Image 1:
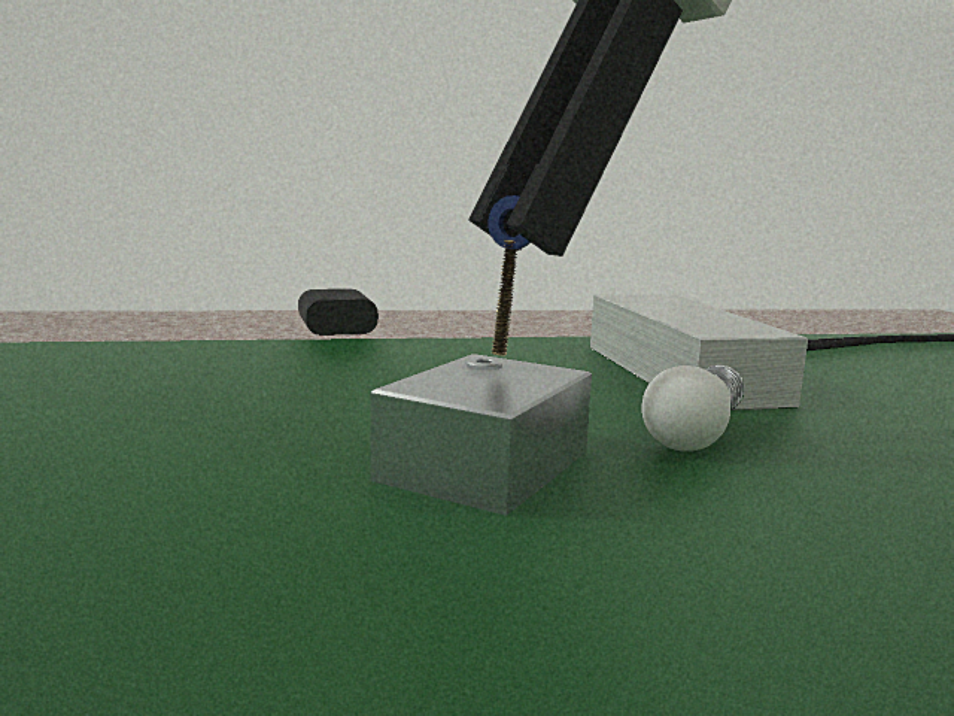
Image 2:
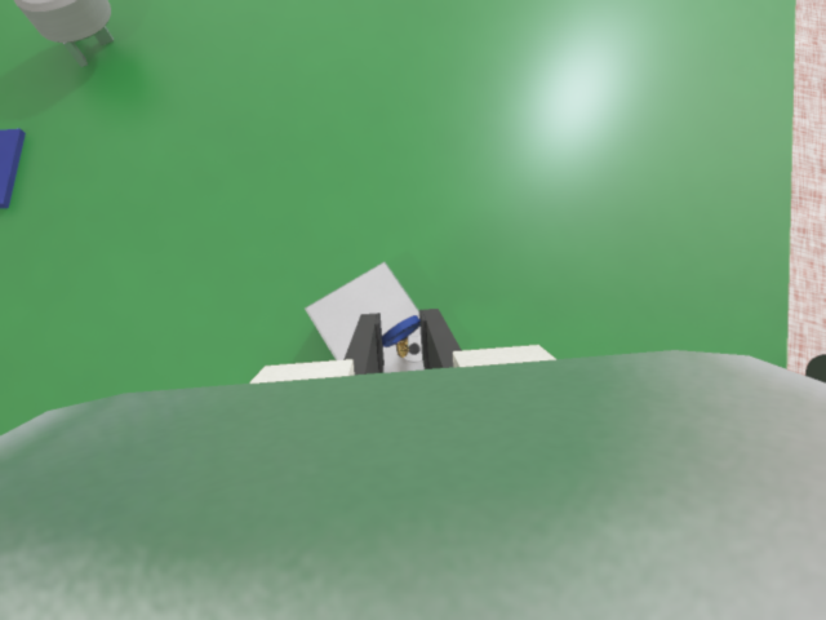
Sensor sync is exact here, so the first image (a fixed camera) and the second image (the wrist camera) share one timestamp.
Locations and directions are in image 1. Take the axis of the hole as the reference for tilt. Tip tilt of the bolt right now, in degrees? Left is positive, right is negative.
+4°

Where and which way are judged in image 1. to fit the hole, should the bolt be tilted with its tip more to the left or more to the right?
right

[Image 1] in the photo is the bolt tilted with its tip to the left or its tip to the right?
left

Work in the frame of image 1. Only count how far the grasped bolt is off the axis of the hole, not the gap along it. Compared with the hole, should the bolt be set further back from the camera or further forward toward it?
Further back

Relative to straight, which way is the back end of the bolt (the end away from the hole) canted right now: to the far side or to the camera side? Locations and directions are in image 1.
Far side

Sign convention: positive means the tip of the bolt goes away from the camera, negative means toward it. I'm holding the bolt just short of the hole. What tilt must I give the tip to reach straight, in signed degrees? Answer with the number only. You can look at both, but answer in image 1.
3

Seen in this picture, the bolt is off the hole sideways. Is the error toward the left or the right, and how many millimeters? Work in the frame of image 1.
Toward the right, 4 mm
